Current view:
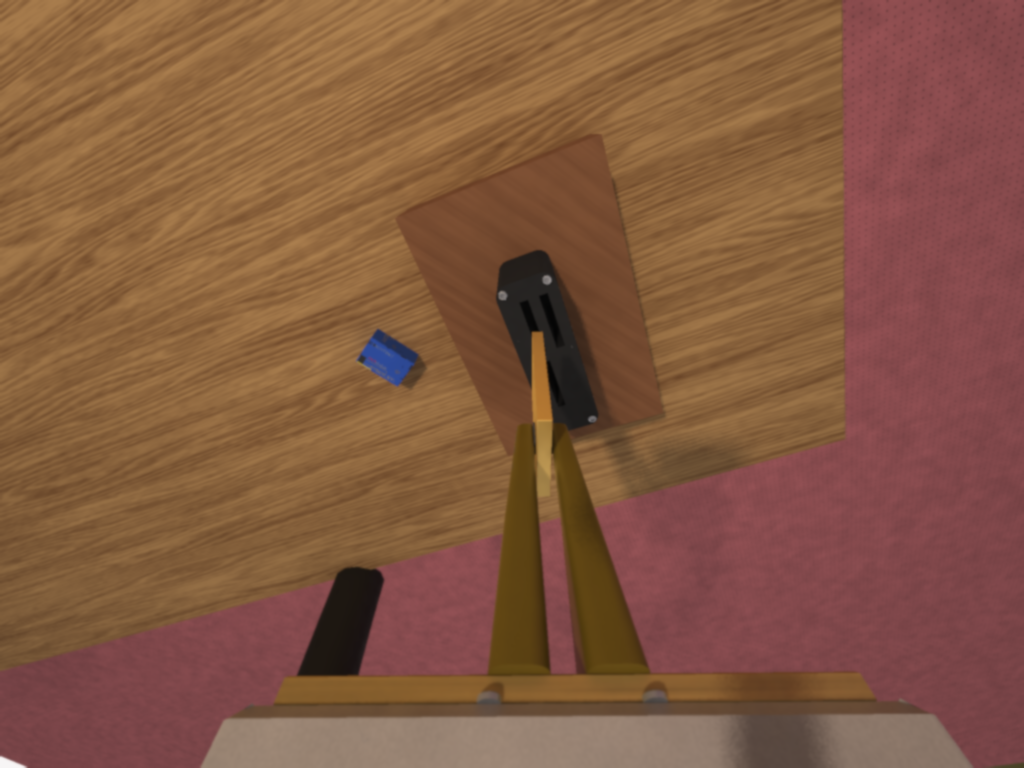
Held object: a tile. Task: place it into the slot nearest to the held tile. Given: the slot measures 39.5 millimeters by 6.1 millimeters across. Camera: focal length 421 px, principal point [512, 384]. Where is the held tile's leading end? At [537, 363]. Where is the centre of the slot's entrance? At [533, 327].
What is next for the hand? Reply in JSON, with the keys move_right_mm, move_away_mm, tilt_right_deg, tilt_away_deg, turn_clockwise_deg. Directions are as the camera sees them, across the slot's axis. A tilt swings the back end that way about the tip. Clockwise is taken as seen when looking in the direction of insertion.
{"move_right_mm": 0.0, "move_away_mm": 0.0, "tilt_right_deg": 1, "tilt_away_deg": 0, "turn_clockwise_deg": -19}
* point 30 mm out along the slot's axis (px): [535, 347]
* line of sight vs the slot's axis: 23°
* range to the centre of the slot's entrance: 28.5 cm
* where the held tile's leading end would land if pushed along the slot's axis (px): [533, 327]
